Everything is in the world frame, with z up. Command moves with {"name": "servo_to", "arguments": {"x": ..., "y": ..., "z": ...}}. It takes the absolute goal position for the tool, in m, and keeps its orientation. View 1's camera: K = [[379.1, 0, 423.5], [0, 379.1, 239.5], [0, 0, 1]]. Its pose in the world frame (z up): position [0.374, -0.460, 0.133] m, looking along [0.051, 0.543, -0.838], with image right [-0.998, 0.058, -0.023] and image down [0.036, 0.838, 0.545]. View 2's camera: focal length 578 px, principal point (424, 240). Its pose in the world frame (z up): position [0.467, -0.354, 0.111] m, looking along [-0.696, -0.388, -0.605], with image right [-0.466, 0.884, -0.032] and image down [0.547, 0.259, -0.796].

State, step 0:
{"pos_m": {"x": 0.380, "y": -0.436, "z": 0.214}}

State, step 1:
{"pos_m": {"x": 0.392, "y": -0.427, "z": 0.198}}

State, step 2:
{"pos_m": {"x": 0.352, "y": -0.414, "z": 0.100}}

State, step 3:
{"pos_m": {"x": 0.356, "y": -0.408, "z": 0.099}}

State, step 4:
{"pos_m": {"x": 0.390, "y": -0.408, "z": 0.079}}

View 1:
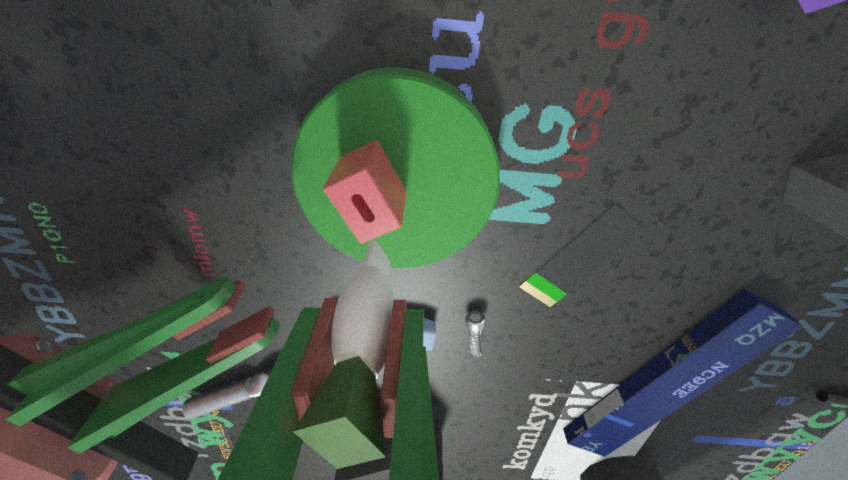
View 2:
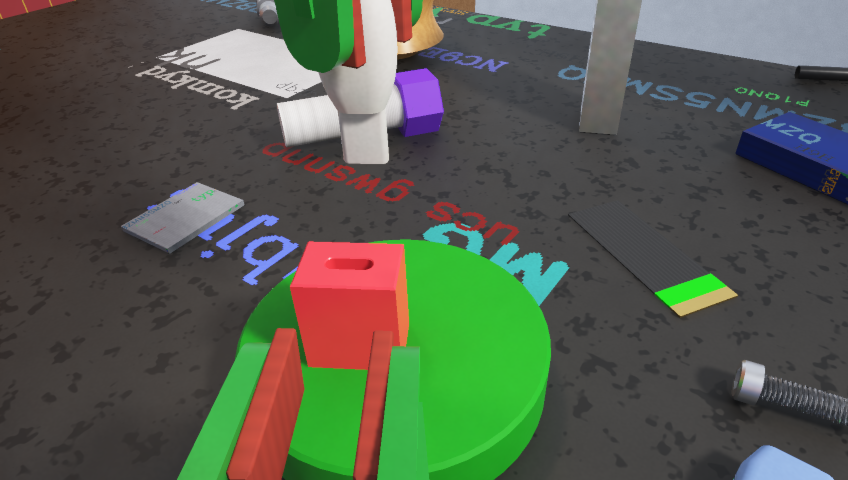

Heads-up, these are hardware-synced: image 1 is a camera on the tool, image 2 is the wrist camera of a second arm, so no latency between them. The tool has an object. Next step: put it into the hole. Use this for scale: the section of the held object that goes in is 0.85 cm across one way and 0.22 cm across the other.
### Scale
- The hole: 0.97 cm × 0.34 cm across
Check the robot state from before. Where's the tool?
{"x": 0.390, "y": -0.408, "z": 0.079}
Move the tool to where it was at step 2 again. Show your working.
Now at {"x": 0.390, "y": -0.408, "z": 0.079}
Move by {"x": -0.038, "y": -0.006, "z": 0.021}
x: 0.390 - 0.038 = 0.352
y: -0.408 - 0.006 = -0.414
z: 0.079 + 0.021 = 0.100
Answer: {"name": "servo_to", "arguments": {"x": 0.352, "y": -0.414, "z": 0.100}}
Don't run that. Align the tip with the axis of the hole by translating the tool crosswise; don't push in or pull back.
{"name": "servo_to", "arguments": {"x": 0.397, "y": -0.410, "z": 0.079}}
